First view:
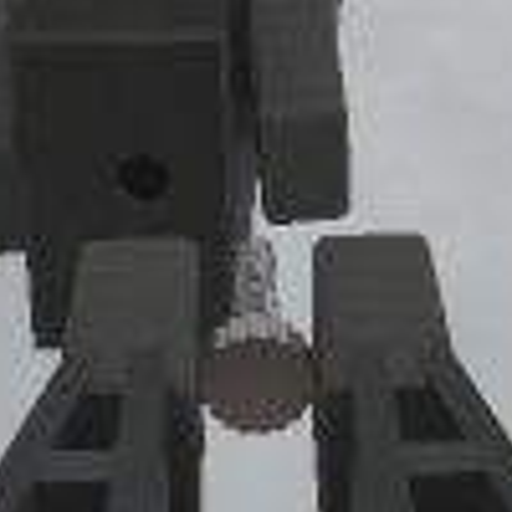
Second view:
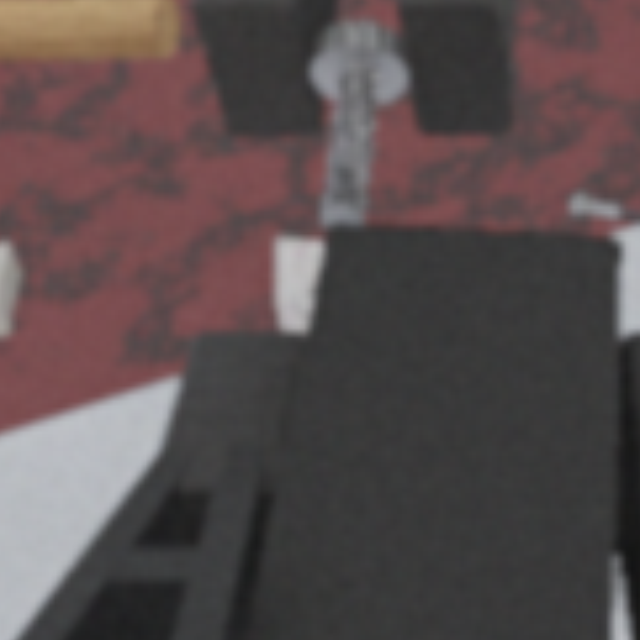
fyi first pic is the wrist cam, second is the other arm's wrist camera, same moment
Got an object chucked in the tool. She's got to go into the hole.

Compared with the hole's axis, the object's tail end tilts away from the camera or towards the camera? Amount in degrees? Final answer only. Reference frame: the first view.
2 degrees towards
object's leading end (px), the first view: (254, 252)
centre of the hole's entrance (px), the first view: (144, 181)
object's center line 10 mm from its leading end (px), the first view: (256, 317)
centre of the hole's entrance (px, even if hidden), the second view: (462, 334)
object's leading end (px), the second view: (343, 222)
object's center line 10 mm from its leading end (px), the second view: (353, 129)
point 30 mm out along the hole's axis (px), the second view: (493, 52)
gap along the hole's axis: 10.8 mm
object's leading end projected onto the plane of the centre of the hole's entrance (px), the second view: (322, 332)
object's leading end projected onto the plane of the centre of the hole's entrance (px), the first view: (260, 190)
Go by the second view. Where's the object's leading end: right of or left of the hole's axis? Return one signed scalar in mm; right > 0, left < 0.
-11.5
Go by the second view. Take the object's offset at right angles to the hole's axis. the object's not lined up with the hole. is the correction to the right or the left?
to the right
